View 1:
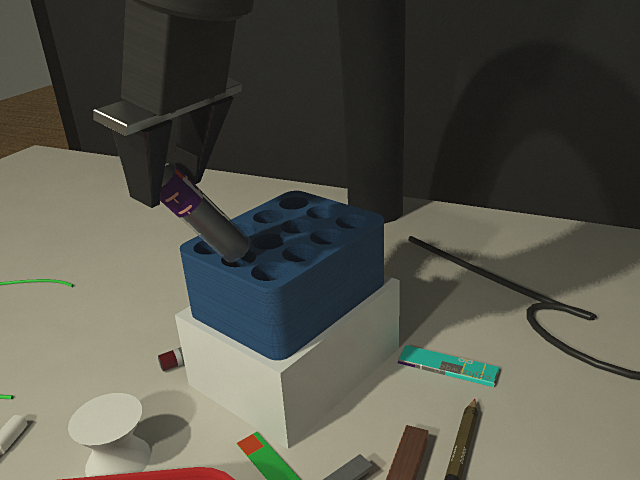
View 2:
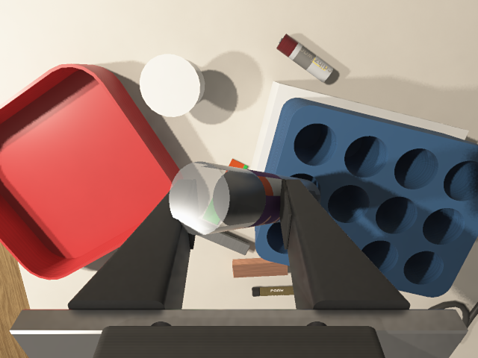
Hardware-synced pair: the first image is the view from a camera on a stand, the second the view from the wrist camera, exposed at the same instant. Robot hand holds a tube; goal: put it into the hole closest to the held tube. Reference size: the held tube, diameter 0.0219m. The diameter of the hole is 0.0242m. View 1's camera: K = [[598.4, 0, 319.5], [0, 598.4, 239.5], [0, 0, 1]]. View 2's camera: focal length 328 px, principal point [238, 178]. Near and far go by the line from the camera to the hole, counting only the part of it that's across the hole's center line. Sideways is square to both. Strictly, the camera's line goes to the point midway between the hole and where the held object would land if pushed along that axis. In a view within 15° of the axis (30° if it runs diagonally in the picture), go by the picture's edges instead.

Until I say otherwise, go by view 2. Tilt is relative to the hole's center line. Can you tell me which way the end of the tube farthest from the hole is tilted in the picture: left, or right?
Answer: Left
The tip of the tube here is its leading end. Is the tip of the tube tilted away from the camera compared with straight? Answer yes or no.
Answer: yes
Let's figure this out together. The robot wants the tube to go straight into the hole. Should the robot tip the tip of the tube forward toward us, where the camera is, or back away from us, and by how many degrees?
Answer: Forward toward us, 30 degrees.
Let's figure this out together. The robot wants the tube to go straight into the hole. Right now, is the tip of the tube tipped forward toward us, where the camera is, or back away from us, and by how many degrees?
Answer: Back away from us, 30 degrees.
